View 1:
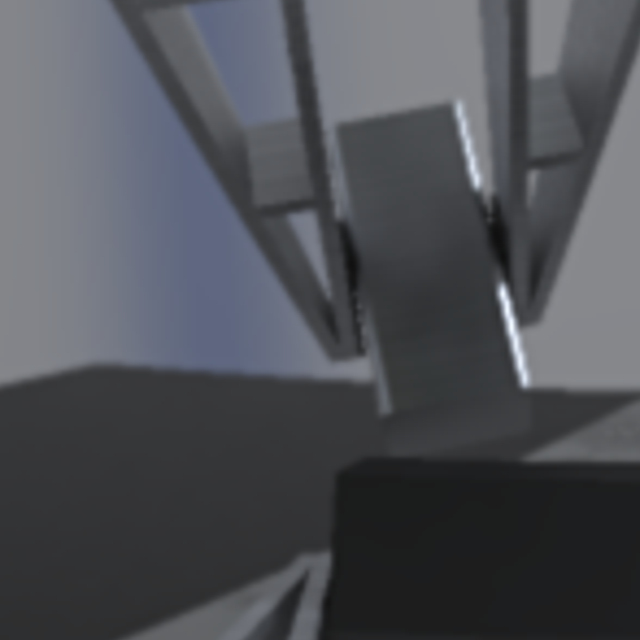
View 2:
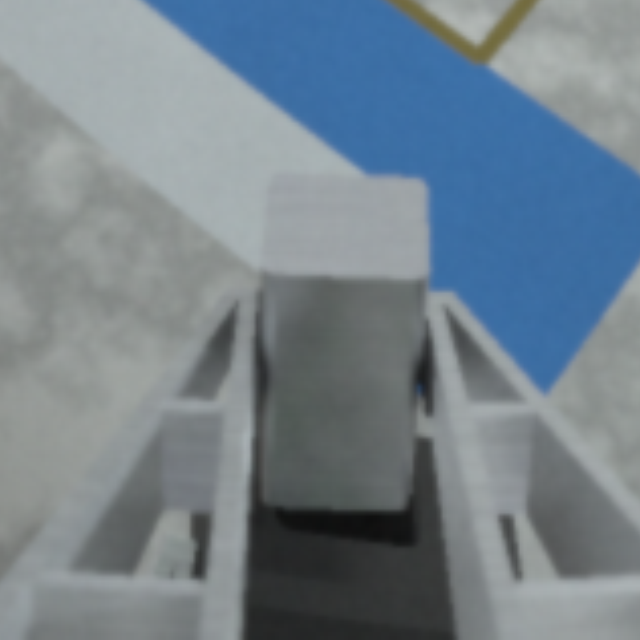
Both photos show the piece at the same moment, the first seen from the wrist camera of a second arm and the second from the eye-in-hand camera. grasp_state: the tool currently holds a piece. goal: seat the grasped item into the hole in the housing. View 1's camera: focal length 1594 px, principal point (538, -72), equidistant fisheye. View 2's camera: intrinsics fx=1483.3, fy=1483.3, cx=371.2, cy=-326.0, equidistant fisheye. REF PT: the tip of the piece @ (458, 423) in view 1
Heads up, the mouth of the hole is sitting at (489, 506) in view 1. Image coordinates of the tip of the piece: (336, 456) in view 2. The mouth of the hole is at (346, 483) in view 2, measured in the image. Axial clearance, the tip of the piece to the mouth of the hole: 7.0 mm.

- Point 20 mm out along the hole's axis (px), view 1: (492, 311)

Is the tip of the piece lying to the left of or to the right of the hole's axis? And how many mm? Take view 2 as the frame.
Left, 1.9 mm

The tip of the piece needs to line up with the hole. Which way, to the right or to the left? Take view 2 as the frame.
Right
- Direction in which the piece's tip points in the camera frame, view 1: [0.23, 0.79, -0.57]

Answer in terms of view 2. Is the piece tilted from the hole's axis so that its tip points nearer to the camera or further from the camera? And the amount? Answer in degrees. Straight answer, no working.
Further, 5°

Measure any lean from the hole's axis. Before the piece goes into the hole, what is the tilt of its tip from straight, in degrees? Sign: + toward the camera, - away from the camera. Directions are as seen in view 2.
-5°
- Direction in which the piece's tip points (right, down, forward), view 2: [-0.04, 0.95, 0.31]

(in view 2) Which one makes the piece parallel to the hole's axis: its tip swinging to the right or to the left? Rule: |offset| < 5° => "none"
Left

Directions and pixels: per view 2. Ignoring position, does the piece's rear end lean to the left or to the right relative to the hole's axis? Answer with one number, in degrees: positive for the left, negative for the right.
12
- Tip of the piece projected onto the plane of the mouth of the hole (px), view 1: (456, 495)

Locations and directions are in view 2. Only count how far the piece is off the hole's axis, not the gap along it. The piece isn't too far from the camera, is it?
No, it isn't.

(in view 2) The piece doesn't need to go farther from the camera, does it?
Yes, it does.

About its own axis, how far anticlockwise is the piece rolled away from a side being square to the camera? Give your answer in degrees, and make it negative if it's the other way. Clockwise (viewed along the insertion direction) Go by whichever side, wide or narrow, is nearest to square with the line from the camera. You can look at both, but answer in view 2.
1
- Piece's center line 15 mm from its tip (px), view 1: (426, 279)
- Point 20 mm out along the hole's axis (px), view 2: (403, 347)
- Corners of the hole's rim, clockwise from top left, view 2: (279, 423), (410, 446), (417, 545), (277, 523)
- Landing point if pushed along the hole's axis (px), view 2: (318, 501)
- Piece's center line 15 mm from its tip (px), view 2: (341, 348)
